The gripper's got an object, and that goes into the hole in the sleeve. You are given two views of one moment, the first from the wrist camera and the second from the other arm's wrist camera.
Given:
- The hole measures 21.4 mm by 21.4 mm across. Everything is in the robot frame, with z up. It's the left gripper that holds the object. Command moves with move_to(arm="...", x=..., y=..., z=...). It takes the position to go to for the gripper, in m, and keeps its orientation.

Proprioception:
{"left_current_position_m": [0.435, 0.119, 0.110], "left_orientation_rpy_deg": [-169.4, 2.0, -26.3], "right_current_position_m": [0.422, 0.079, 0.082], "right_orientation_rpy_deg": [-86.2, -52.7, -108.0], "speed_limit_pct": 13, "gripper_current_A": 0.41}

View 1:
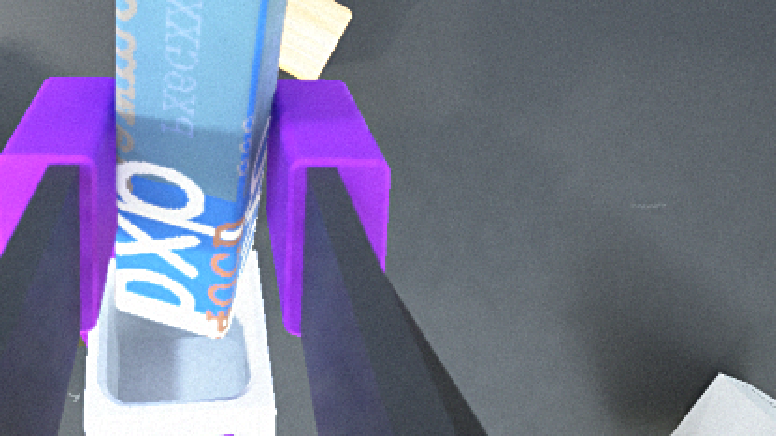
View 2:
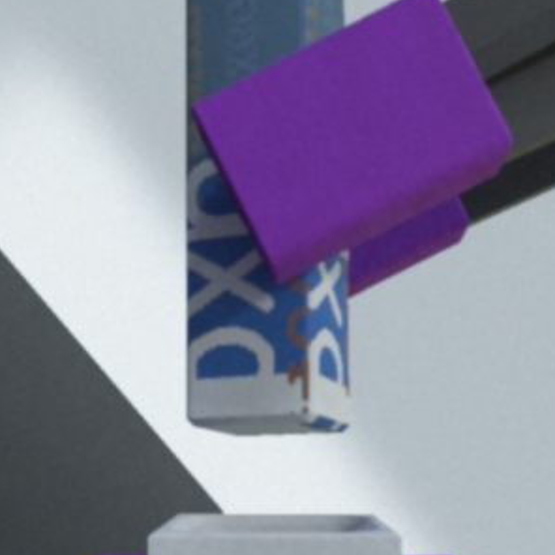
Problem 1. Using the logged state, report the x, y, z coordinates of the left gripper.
[0.435, 0.119, 0.110]

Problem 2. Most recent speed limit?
13%
